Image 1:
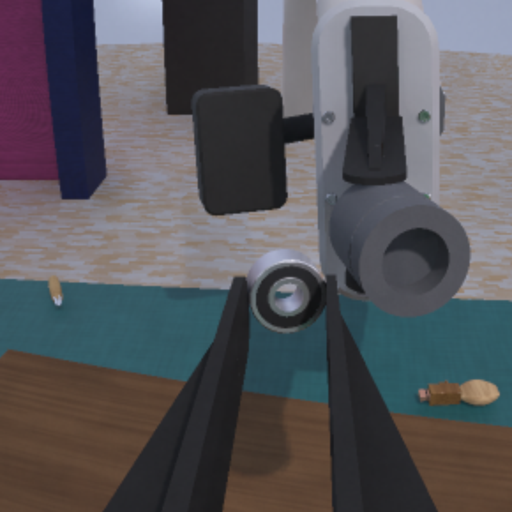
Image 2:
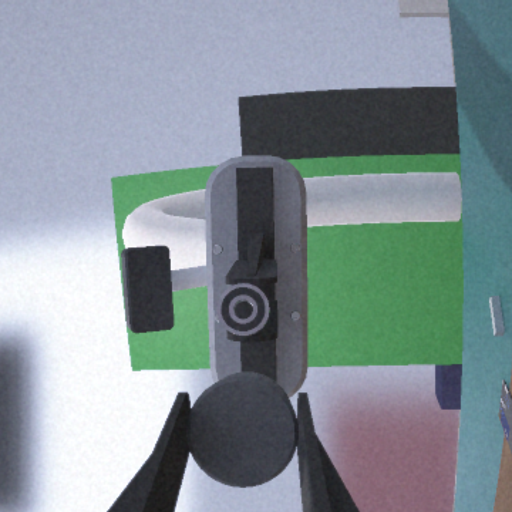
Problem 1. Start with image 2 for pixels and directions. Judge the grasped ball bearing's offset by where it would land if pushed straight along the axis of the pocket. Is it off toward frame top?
Yes
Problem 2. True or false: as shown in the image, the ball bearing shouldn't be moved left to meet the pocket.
True
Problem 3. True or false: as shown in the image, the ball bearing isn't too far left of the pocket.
False
